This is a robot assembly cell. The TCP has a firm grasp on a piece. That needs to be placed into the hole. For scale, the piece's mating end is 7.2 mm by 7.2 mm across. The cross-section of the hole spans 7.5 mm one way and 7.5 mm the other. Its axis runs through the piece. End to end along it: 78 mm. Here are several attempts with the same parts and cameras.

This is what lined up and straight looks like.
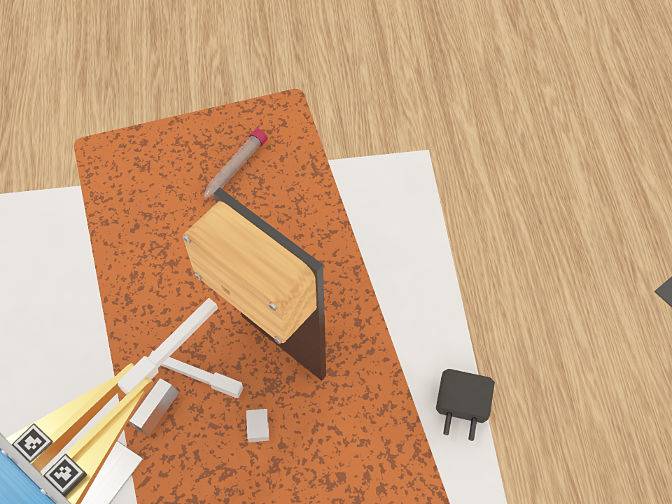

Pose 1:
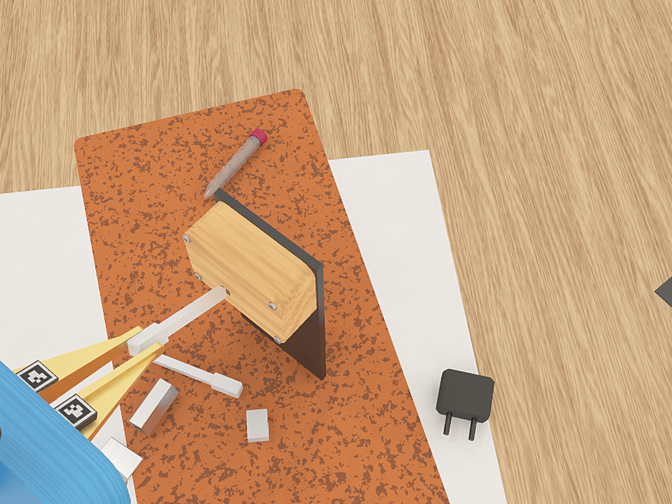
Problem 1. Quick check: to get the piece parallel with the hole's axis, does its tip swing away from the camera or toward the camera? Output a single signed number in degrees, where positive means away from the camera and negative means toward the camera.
-23
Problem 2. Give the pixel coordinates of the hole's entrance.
(226, 290)

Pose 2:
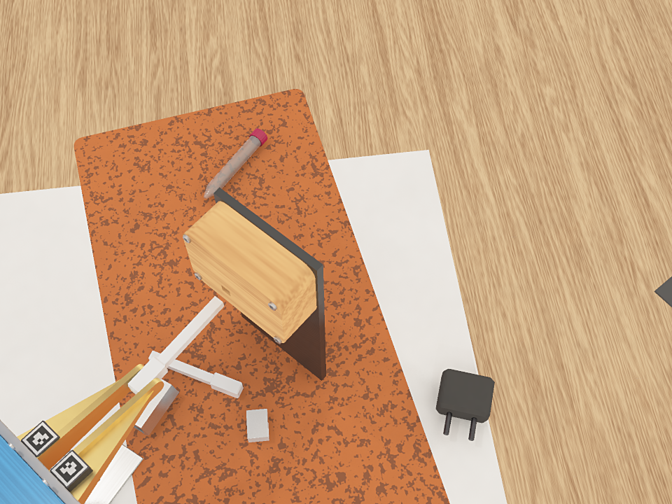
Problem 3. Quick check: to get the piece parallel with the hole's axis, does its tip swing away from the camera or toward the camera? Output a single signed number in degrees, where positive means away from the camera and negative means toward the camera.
1
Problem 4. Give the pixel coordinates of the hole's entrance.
(226, 290)

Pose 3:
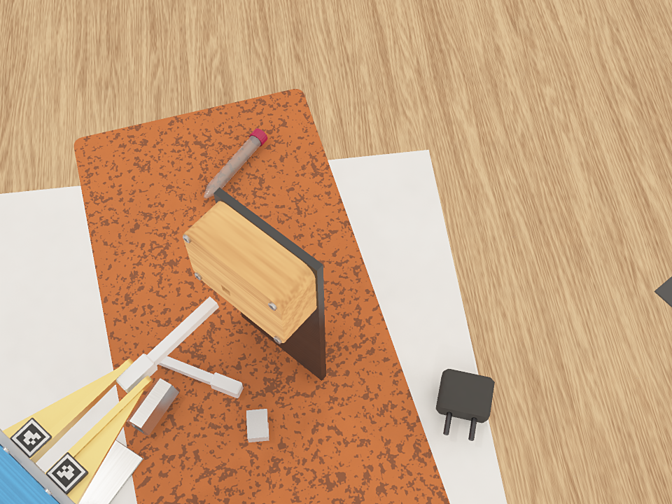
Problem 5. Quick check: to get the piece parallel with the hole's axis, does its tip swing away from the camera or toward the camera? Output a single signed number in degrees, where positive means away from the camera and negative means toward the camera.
5
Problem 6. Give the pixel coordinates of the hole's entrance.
(226, 290)

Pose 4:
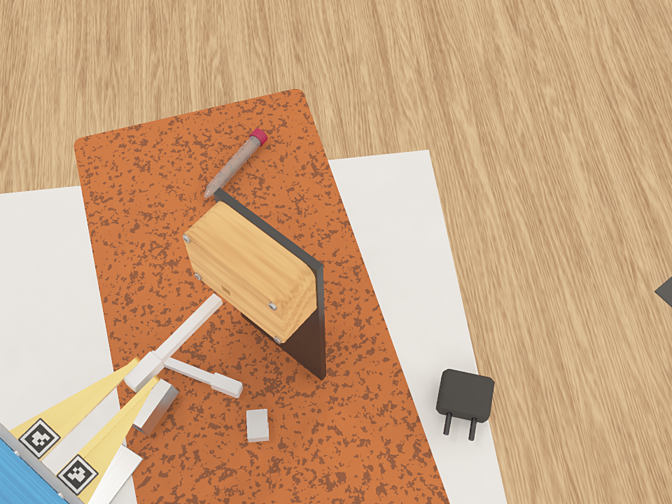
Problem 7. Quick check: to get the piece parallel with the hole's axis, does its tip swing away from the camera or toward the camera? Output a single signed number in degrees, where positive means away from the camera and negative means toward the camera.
0
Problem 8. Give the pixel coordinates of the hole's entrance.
(226, 290)

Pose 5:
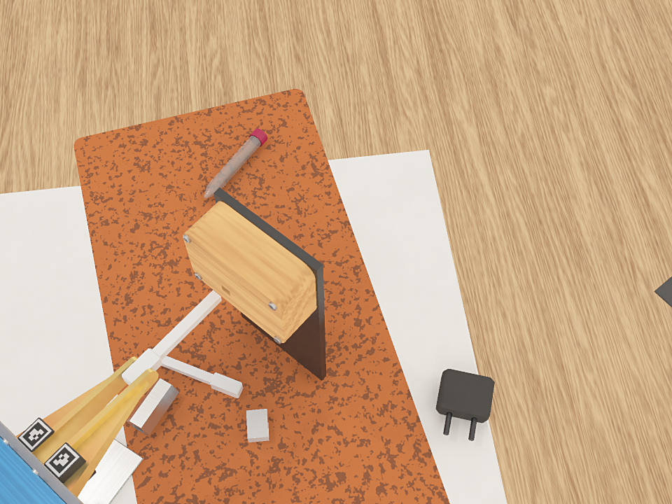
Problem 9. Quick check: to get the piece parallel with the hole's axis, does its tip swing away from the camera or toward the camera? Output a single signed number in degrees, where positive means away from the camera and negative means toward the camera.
0
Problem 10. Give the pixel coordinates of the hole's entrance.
(226, 290)

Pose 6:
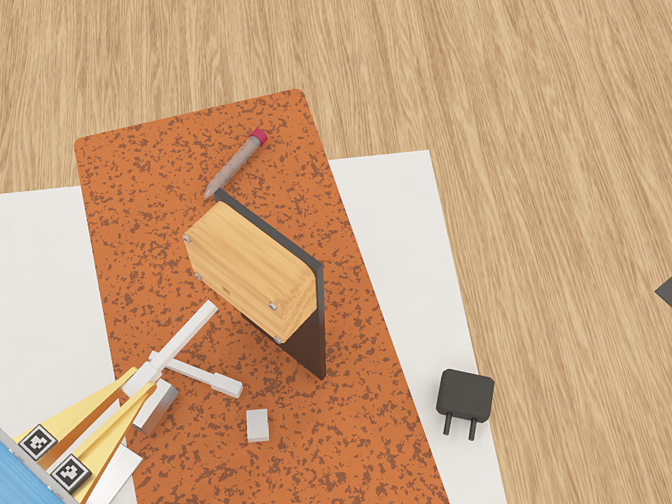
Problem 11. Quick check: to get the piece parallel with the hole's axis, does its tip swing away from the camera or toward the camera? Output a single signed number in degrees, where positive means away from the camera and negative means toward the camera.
13
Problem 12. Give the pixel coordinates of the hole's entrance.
(226, 290)
